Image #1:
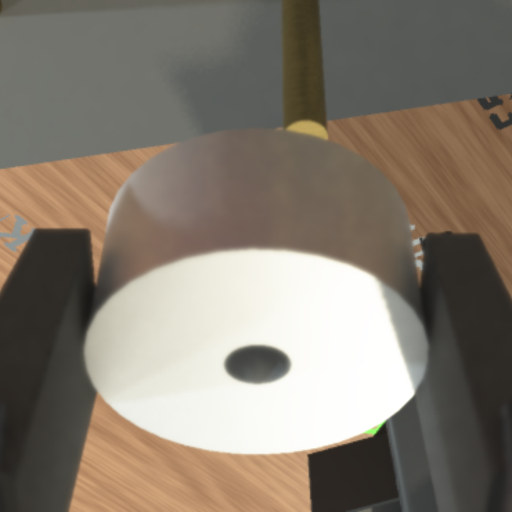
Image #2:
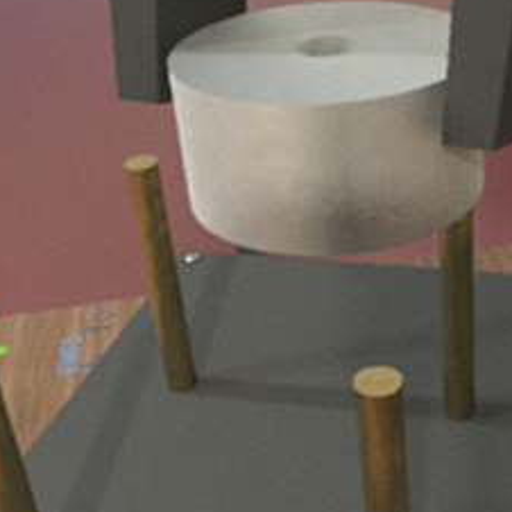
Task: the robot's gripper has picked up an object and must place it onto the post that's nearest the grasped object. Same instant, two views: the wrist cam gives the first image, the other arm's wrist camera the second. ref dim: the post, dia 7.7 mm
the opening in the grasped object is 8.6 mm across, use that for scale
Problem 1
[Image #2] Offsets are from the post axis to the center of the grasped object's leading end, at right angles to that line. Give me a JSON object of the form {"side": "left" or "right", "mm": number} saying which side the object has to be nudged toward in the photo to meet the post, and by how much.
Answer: {"side": "right", "mm": 3.8}

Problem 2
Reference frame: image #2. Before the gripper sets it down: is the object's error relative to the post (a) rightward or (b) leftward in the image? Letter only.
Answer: b

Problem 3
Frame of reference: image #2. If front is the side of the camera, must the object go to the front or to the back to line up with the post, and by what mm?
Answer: To the front, 8.9 mm.
